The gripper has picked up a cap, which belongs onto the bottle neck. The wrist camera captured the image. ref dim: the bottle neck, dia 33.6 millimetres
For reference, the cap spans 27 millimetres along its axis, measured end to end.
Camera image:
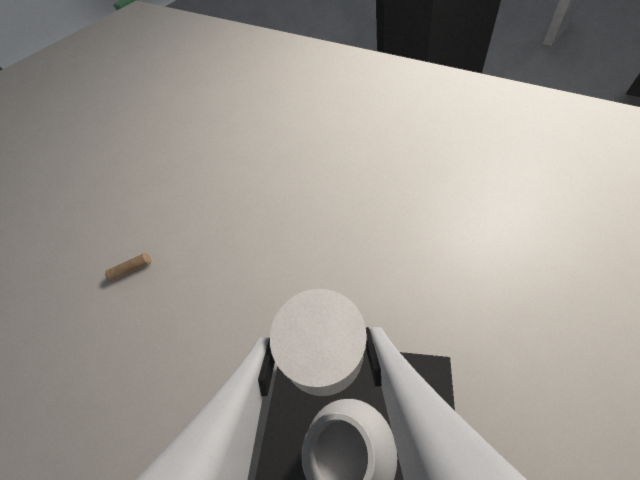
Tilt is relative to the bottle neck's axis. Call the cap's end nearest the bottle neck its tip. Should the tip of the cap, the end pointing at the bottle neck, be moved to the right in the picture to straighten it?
Yes
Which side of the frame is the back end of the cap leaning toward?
Right
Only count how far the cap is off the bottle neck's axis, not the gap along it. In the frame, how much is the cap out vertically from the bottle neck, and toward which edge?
39.9 mm, toward the top edge
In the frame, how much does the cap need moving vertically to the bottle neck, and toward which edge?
39.9 mm, toward the bottom edge
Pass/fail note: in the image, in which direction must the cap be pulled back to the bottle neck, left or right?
Right
